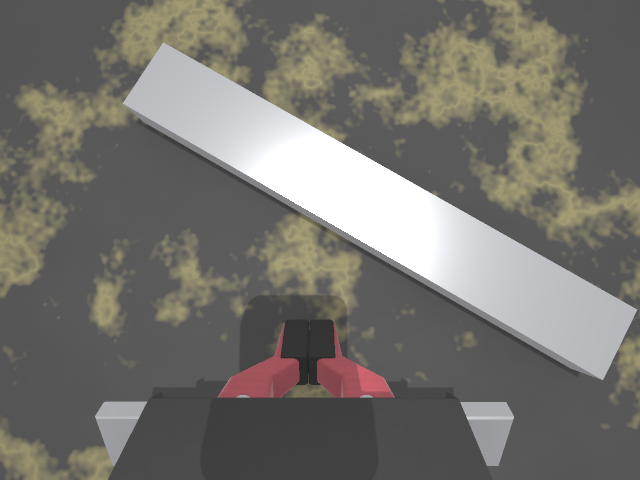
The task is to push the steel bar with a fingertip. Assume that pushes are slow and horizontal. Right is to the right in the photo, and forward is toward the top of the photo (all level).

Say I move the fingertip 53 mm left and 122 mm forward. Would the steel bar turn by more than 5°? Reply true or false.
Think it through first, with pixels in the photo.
The push goes from (309, 333) to (190, 52).
In the photo, it goes mostly up.
The center of mass is at (370, 208).
The push's line passes left of the center of mass.
Pushing up, left of the center of mass, turns it clockwise.
Answer: true
